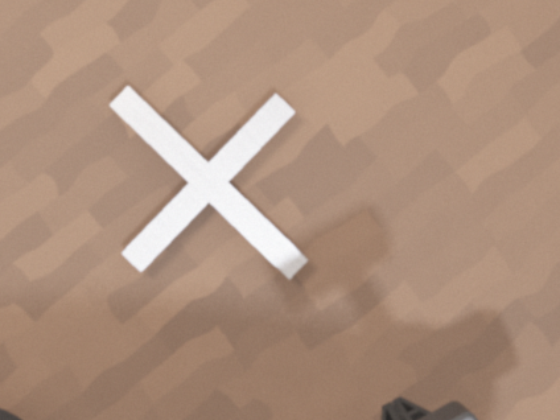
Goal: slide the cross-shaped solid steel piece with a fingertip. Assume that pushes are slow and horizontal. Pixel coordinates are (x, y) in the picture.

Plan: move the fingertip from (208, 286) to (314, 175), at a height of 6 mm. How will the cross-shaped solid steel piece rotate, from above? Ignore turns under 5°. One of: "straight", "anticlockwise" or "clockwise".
anticlockwise
